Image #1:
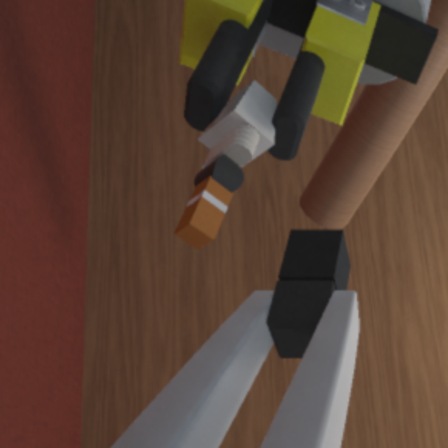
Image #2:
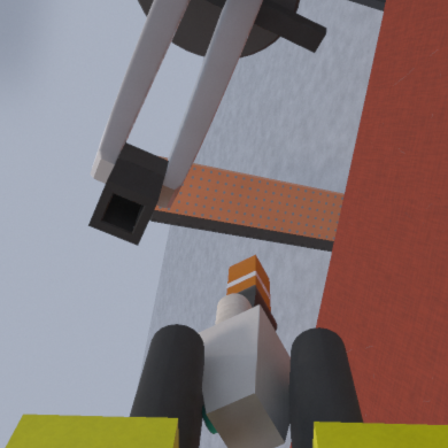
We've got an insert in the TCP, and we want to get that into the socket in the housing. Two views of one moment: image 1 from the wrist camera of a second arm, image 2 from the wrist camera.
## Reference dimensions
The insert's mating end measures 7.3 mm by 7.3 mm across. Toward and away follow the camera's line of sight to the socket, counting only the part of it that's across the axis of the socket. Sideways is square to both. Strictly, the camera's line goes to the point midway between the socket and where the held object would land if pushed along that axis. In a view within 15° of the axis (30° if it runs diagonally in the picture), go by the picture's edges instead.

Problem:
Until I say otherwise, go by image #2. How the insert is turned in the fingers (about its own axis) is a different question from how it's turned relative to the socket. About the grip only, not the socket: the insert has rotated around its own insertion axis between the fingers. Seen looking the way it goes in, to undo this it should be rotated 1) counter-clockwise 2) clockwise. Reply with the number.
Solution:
2
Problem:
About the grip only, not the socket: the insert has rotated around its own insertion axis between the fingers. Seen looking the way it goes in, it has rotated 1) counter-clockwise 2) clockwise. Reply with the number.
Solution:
1
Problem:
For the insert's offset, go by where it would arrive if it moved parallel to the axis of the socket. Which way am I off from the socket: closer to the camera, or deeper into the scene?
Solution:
Deeper into the scene.
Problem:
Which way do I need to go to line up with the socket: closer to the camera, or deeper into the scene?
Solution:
Closer to the camera.
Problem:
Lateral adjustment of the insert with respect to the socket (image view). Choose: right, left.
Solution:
Left
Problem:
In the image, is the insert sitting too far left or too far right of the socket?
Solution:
Right
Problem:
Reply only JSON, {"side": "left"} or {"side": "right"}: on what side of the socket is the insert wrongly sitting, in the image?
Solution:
{"side": "right"}
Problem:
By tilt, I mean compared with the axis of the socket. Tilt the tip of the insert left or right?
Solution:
Left
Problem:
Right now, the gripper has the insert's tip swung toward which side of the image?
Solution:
Right
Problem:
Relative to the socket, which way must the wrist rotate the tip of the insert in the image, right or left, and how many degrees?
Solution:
Left, 2.5 degrees
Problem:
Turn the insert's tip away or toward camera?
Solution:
toward
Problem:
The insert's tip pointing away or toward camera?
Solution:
away
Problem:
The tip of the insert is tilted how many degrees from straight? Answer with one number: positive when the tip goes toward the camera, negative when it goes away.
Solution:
-3.9°
